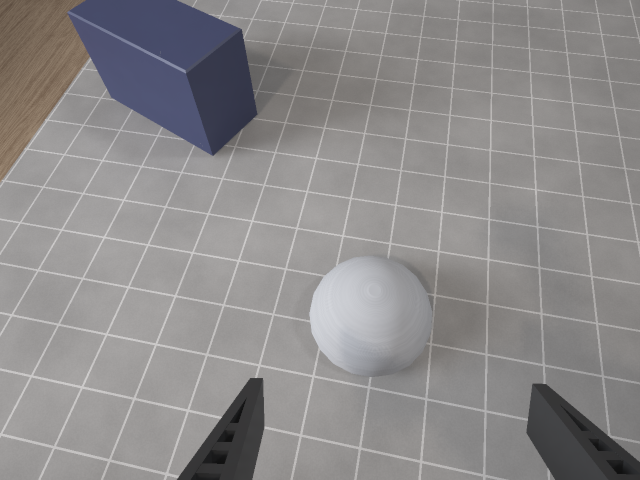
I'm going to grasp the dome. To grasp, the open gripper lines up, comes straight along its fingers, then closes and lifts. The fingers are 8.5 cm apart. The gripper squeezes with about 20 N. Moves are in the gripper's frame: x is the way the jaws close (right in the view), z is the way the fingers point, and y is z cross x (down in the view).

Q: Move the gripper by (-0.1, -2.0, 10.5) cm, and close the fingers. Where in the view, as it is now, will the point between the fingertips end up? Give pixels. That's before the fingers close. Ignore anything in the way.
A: (369, 256)

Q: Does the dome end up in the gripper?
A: No

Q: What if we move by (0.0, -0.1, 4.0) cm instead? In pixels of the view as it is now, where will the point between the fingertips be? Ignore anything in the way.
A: (382, 344)

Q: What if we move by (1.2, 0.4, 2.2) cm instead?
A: (419, 380)
